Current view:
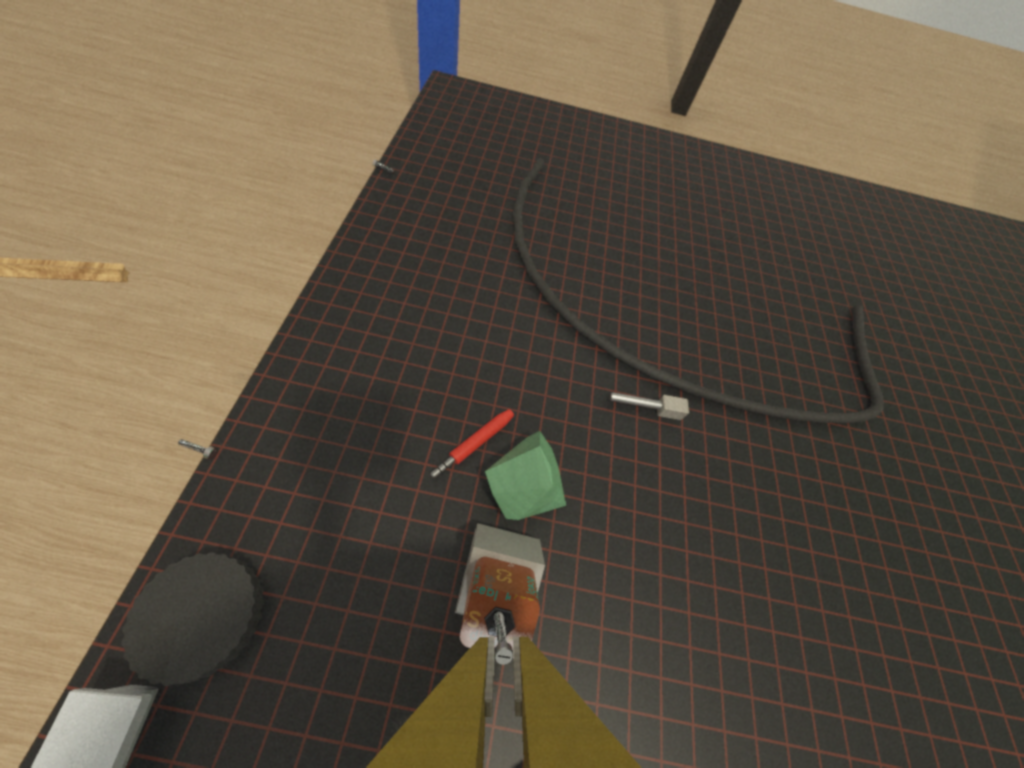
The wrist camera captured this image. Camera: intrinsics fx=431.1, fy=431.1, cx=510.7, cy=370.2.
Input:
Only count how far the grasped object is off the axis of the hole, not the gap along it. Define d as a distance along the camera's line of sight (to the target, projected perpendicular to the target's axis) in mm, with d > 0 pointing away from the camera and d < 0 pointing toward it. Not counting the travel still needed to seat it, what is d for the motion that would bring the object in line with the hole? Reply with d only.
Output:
5.5
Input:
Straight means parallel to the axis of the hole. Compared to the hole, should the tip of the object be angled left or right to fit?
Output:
Right.
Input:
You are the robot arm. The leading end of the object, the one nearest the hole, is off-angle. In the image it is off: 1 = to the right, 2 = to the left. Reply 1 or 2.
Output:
2
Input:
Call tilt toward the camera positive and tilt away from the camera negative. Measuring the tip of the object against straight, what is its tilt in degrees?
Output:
+8°
